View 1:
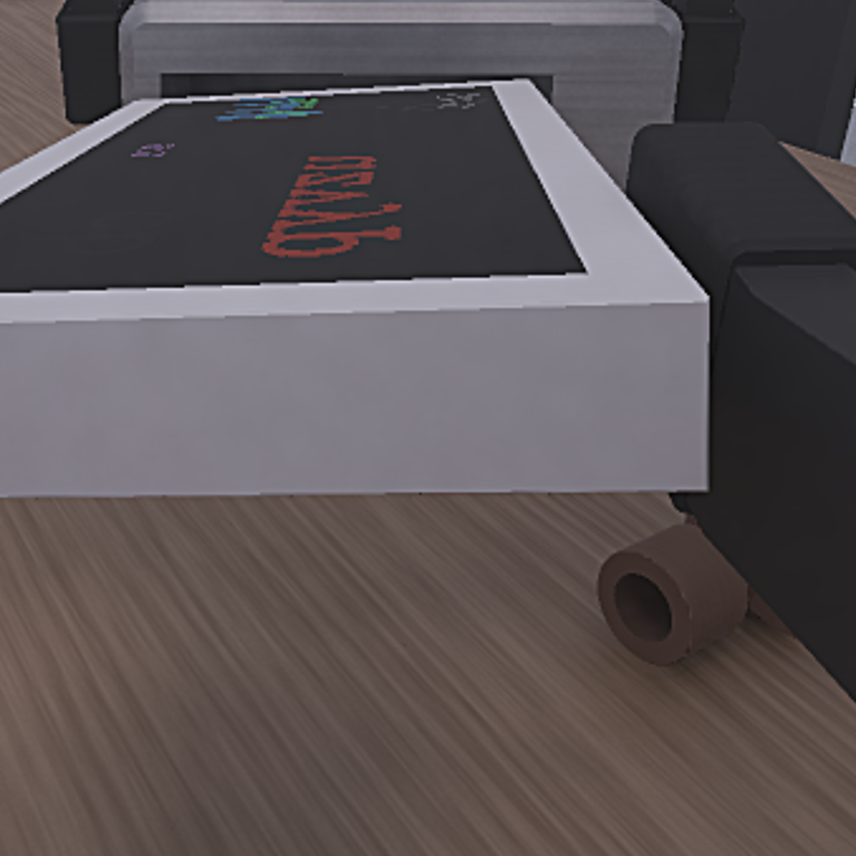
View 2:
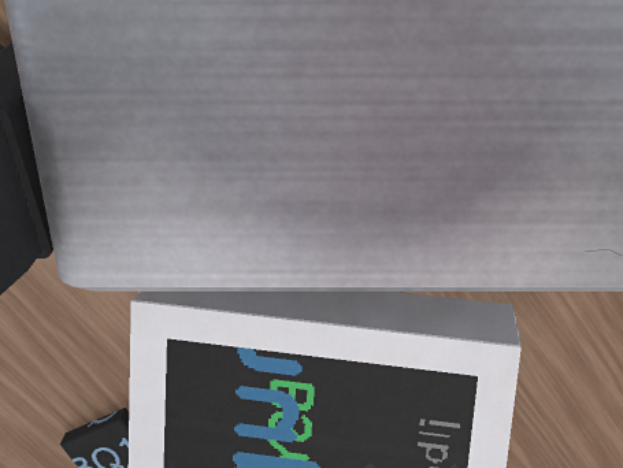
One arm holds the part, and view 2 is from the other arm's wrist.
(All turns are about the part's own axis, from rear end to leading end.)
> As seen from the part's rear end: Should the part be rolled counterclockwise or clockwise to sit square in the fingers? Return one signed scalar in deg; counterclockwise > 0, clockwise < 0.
-3.2
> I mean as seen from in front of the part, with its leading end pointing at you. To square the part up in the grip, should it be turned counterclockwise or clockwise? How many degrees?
3.2 degrees counterclockwise
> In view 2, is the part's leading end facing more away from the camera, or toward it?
toward
